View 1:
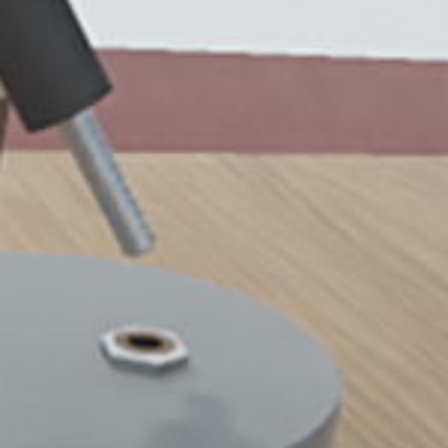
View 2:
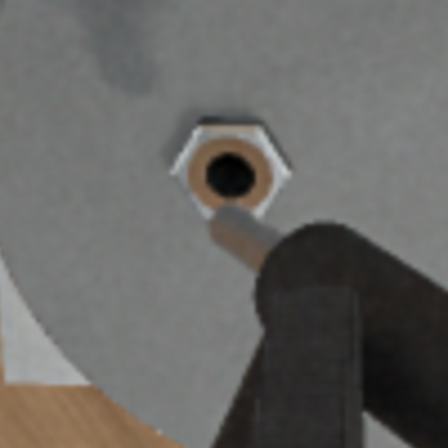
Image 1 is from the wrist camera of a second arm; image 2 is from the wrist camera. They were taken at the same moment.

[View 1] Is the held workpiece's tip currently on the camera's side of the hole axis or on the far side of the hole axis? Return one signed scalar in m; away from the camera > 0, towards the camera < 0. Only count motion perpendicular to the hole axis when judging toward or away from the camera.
-0.0003
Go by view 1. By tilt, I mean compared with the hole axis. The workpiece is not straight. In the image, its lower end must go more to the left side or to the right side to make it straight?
left
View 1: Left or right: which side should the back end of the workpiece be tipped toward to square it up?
Right
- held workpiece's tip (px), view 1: (142, 251)
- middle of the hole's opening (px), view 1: (145, 342)
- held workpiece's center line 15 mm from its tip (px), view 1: (82, 134)
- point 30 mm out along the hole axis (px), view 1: (173, 85)
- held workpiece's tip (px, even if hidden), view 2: (227, 224)
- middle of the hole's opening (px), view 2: (230, 175)
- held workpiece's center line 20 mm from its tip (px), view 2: (328, 295)
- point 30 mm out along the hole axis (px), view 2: (175, 335)
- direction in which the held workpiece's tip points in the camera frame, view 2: [-0.48, -0.28, 0.83]
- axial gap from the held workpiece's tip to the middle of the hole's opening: 0.0111 m
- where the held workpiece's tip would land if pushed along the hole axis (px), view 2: (245, 170)
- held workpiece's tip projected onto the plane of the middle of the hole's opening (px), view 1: (132, 341)
